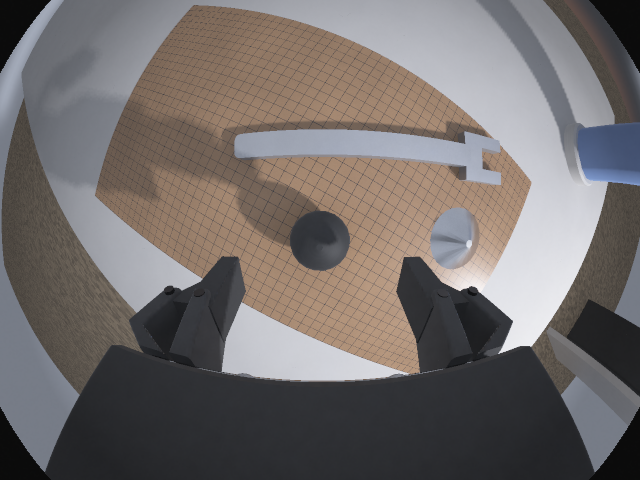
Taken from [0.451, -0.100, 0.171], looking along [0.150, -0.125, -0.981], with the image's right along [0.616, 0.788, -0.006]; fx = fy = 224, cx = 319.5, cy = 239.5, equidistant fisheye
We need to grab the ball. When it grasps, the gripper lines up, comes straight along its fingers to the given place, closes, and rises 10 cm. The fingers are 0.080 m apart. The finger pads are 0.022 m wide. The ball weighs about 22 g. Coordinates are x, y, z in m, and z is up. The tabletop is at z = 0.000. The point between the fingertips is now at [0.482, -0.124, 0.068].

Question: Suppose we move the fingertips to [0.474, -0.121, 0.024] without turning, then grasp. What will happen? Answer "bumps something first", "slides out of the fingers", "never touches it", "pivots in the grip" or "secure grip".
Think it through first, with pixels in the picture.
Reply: Open fingertips: [258, 242] and [375, 242]
Their height above the table: 0.024 m
Way in: clear.
The fingers overlap it by 0.017 m from their tips.
Width at the pads: 0.039 m
Once gripped, the pads press on it about 10° from head-on.
Weight: about 22 g
Center of mass: [319, 240]
The pads can hold that.
Answer: secure grip

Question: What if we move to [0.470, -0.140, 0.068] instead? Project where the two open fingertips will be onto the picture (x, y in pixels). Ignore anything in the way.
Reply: [208, 275] and [361, 278]

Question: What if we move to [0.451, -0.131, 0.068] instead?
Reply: [196, 237] and [352, 237]

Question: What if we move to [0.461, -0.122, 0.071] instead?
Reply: [216, 243] and [381, 243]

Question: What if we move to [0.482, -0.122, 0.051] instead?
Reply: [254, 263] and [393, 263]

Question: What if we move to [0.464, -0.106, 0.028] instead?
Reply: [264, 217] and [386, 217]

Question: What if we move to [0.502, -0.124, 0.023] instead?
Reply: [282, 274] and [393, 274]

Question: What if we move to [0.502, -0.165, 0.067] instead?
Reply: [221, 336] and [356, 342]

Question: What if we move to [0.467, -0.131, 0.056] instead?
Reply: [224, 255] and [367, 256]
